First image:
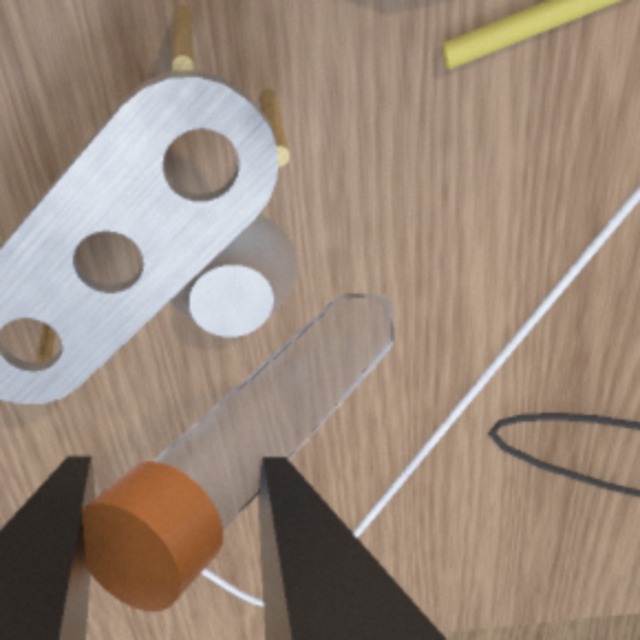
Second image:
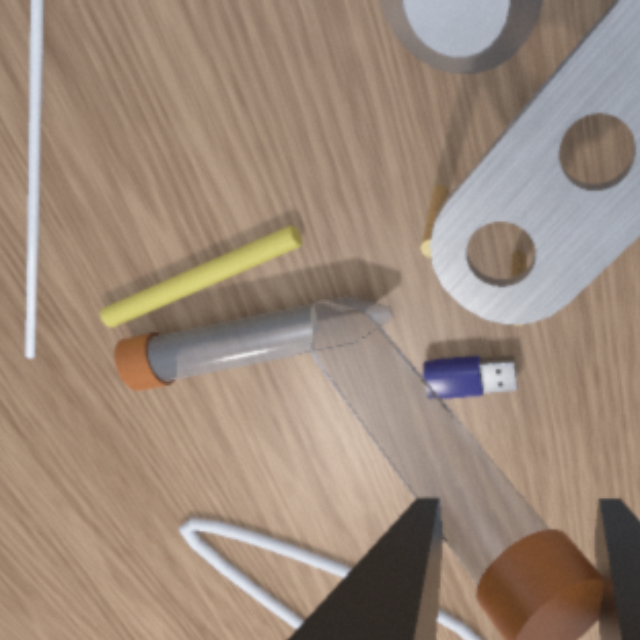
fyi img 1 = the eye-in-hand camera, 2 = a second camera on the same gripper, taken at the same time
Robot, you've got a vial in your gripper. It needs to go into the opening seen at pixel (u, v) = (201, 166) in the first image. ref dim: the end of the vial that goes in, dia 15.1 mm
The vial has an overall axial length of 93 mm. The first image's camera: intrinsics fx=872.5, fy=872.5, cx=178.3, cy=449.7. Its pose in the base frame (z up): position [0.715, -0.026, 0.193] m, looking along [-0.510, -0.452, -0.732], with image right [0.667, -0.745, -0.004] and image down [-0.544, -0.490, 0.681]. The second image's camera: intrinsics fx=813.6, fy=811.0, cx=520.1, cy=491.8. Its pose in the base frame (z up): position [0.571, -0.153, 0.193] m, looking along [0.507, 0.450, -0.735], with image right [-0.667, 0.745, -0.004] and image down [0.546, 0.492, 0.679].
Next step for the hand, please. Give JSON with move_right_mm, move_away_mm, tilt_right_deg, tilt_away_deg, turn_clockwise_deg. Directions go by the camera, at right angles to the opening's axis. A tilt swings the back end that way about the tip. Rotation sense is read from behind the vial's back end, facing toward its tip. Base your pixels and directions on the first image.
{"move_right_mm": -34.6, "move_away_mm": -18.2, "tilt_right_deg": 30, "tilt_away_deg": 15, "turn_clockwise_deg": 0}
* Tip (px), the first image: (383, 303)
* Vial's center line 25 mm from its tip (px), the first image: (333, 352)
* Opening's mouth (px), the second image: (501, 255)
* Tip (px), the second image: (320, 308)
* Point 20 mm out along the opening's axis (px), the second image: (499, 292)
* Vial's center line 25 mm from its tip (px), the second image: (370, 373)
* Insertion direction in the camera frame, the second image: [0.00, -0.68, 0.73]
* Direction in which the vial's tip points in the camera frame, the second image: [-0.54, -0.64, 0.55]
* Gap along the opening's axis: 44.1 mm
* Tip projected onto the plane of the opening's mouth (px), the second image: (351, 220)
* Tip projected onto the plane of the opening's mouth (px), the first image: (353, 203)

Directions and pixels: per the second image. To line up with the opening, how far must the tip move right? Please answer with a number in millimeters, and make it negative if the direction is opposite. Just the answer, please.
+39.1

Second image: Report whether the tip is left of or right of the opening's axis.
Left
